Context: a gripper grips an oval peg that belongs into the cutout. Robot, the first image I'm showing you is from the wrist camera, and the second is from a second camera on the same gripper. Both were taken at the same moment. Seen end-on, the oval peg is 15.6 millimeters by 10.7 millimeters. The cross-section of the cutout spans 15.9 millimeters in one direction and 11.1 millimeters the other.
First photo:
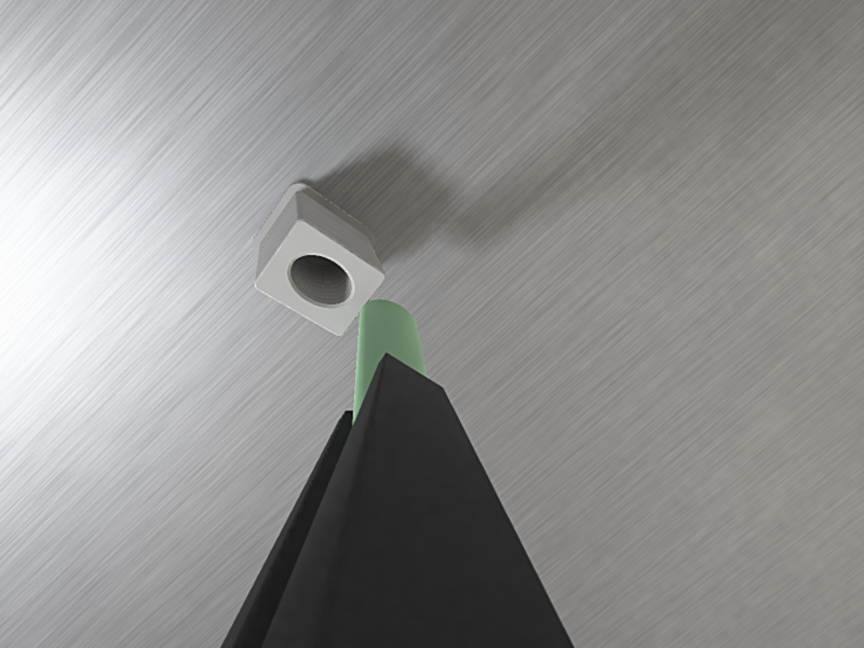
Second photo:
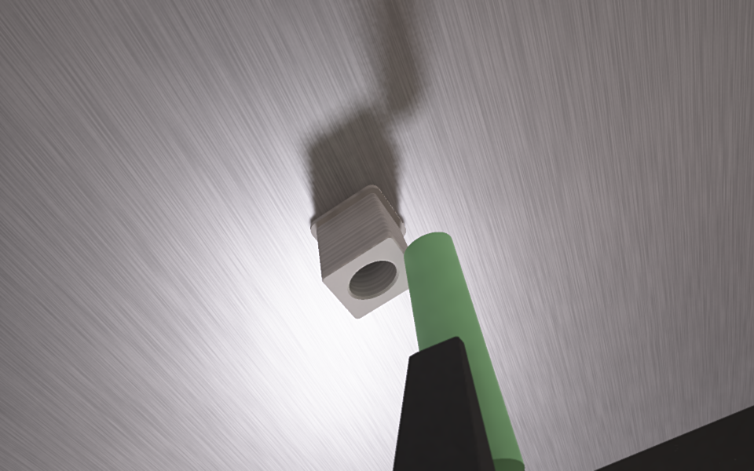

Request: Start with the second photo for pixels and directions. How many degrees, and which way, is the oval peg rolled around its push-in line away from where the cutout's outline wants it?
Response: 4° counterclockwise.
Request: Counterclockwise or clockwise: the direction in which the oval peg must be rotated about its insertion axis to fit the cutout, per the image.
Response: clockwise
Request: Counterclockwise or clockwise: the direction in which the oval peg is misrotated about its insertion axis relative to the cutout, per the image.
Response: counterclockwise
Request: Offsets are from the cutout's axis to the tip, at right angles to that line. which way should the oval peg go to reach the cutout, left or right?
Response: left
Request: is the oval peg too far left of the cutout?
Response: no
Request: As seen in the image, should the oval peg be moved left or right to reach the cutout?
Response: Left
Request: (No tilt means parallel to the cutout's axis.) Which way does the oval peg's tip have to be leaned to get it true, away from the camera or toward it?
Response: Away
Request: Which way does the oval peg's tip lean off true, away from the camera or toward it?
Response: Toward
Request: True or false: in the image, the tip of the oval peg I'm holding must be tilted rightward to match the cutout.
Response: False
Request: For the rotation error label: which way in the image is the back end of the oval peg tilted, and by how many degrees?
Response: Left, 8°
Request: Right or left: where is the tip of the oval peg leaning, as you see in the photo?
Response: right
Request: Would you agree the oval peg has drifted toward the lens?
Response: Yes
